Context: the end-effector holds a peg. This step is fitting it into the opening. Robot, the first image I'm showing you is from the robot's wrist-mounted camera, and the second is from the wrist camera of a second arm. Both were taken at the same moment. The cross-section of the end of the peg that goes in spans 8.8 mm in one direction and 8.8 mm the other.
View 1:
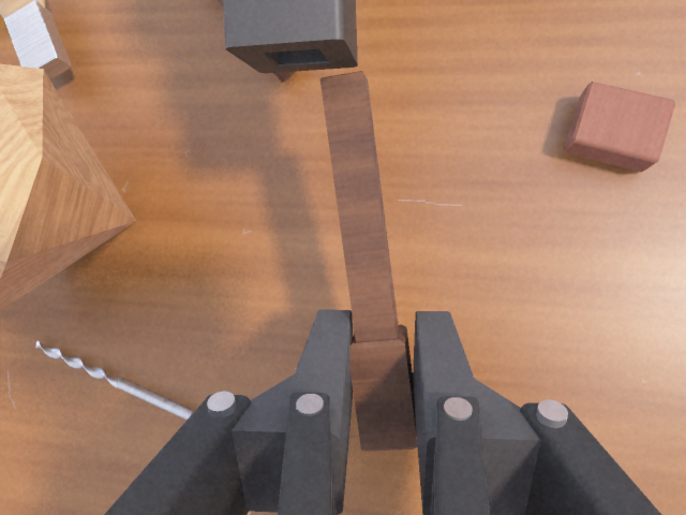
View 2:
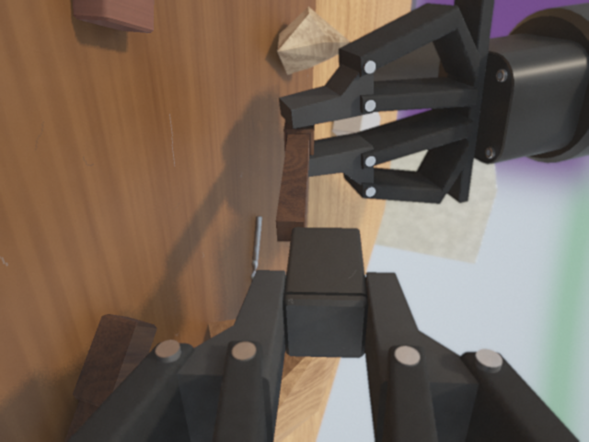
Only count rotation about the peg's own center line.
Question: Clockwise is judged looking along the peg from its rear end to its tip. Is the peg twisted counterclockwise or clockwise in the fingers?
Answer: counterclockwise
